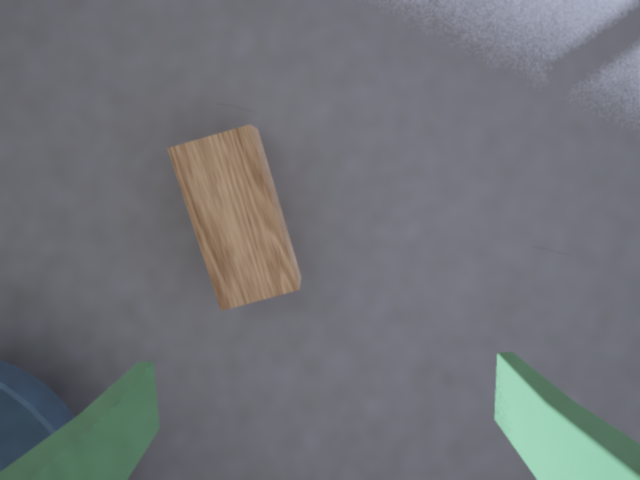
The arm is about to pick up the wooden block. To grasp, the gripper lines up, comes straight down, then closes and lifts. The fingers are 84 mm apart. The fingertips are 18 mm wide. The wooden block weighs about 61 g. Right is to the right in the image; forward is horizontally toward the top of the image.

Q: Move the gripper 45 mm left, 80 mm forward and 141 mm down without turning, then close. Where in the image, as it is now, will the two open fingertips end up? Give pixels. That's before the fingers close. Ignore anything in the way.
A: (163, 122) and (317, 118)

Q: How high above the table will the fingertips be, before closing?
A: 5 mm

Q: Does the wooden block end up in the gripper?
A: No.
